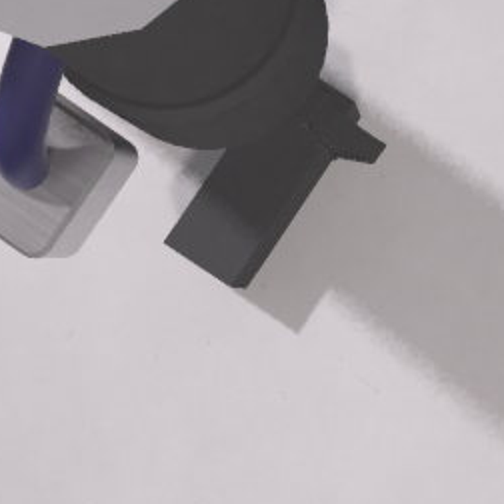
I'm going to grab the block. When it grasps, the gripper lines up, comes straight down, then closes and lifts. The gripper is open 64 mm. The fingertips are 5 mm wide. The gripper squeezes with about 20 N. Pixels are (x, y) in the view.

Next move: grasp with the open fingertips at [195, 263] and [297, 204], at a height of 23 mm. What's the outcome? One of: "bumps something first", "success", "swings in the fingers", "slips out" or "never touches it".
bumps something first
